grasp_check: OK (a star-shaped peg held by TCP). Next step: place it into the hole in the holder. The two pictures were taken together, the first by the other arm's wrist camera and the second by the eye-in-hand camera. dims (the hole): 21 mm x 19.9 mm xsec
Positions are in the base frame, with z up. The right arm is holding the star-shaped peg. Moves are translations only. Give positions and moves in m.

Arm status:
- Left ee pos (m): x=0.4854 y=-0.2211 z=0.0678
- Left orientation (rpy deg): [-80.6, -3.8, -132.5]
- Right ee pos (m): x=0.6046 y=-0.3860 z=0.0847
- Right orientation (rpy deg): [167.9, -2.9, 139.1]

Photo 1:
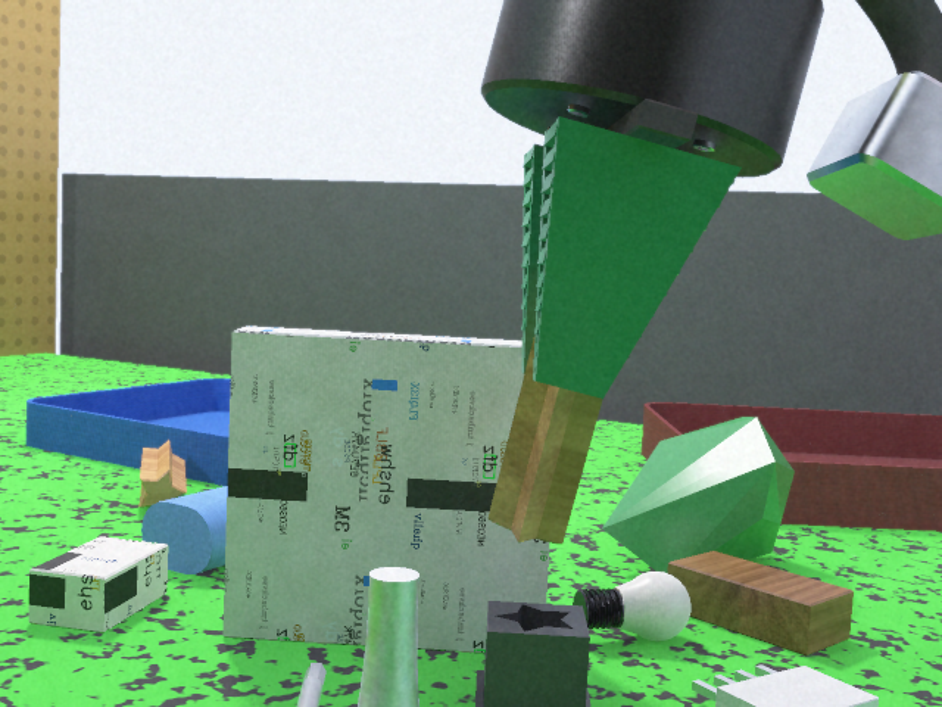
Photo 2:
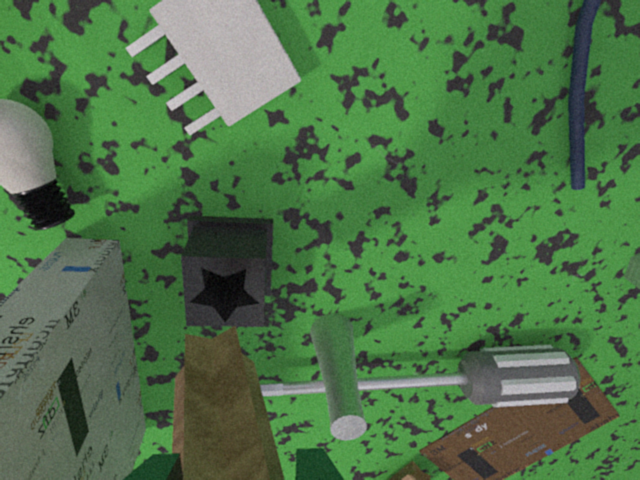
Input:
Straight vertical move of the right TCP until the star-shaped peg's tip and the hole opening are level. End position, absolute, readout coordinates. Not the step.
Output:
x=0.6046 y=-0.3860 z=0.0620
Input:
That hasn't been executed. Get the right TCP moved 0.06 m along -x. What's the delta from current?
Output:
x=-0.0600 y=0.0000 z=0.0000
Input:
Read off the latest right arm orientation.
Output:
[167.9, -2.9, 139.1]
